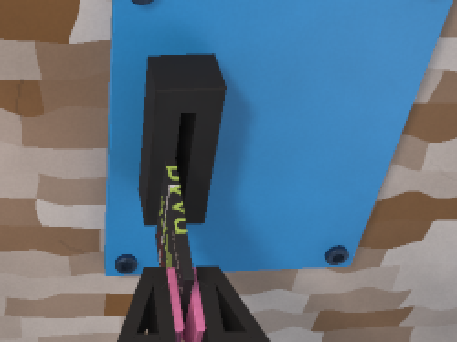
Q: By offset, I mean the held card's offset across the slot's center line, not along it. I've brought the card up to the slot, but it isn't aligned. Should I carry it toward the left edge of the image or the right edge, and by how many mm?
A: The right edge, 5.4 mm
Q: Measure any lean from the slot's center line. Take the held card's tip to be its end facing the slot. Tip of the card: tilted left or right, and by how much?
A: Right by 2.9°
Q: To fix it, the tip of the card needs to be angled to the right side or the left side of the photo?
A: It needs to be angled to the left side.
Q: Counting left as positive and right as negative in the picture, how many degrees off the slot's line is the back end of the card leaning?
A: 2.9°
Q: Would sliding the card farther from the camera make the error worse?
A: Yes
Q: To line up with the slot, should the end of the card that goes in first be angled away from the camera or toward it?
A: away
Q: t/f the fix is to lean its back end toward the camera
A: true
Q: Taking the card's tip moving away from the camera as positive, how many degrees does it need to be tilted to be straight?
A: 5.0°
